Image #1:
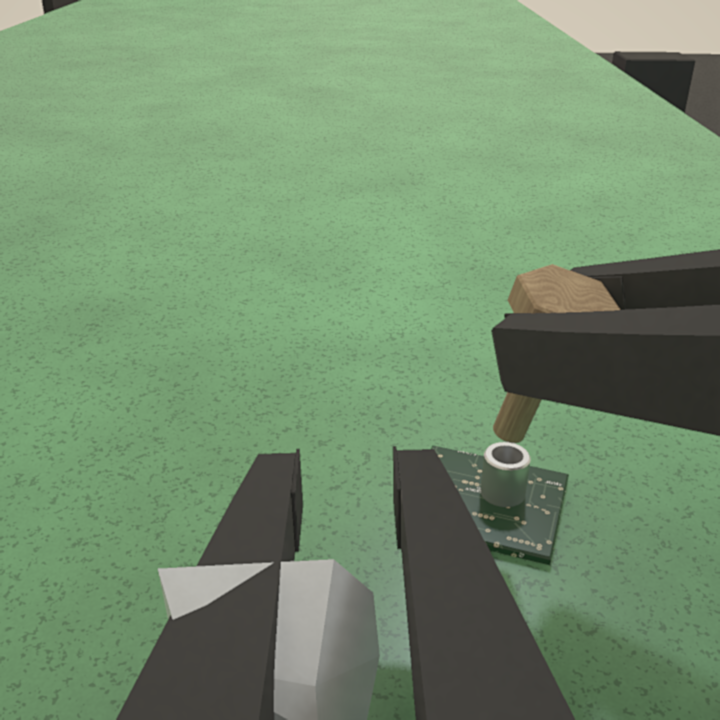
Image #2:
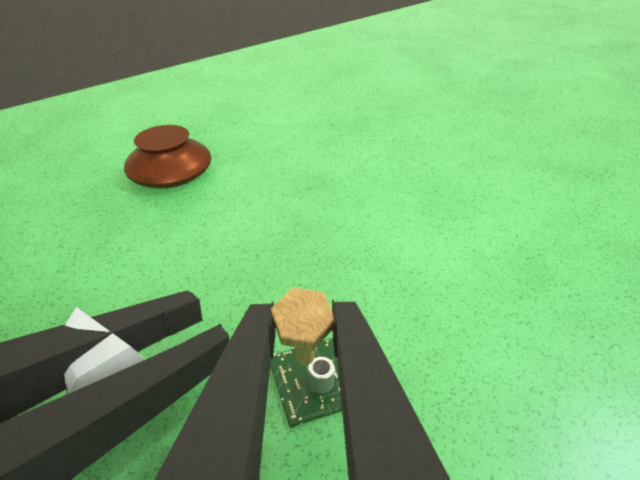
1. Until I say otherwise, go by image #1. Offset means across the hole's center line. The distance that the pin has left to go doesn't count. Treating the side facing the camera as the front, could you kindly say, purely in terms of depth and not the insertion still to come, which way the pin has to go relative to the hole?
Toward the back
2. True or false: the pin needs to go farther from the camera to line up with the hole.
True
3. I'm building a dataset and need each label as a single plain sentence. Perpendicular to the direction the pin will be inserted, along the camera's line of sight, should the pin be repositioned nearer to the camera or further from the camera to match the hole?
It should be repositioned further from the camera.
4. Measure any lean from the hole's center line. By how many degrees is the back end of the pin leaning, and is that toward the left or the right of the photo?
13°, toward the right.
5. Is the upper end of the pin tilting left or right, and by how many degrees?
Right, 13 degrees
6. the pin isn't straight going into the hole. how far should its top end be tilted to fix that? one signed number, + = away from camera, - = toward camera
+6°
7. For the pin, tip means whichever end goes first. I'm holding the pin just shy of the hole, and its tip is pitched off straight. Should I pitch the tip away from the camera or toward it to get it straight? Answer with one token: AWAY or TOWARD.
TOWARD
